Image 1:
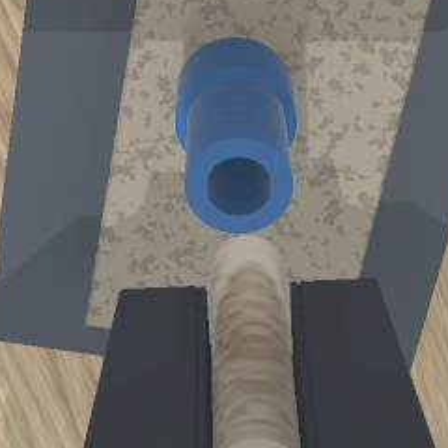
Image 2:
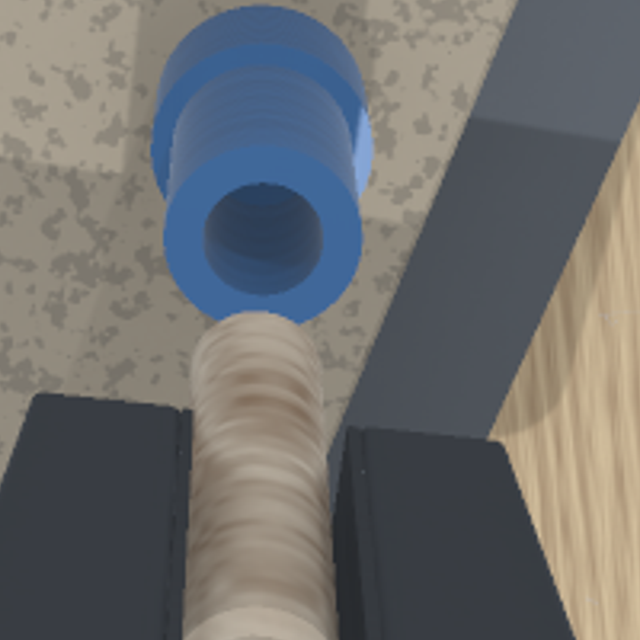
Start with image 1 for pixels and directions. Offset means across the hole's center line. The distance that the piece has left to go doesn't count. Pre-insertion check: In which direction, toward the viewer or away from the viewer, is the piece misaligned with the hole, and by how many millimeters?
Toward the viewer, 0.9 mm
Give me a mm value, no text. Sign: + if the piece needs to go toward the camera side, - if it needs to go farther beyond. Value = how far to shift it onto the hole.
-0.9
